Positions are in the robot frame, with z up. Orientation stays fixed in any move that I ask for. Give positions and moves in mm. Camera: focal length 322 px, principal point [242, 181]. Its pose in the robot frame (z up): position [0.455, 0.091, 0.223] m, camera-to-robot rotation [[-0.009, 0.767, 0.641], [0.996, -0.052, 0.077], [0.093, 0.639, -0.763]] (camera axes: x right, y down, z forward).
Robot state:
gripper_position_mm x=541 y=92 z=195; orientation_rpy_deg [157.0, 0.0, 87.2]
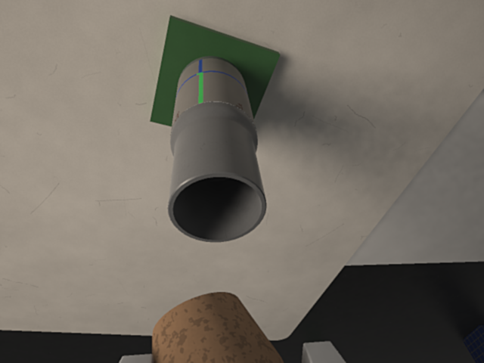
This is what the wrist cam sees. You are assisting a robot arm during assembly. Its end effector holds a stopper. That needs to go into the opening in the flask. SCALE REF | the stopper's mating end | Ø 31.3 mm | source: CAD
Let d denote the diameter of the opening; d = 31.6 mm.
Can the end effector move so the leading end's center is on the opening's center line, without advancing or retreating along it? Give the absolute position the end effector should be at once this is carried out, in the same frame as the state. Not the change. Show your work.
Now at x=541 y=92 z=195
Move by x=-2 y=7 z=0
x: 541 - 2 = 539
y: 92 + 7 = 99
z: 195 + 0 = 195
Answer: x=539 y=99 z=195

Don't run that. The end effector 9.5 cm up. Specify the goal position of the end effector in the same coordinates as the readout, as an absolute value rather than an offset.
x=541 y=92 z=290
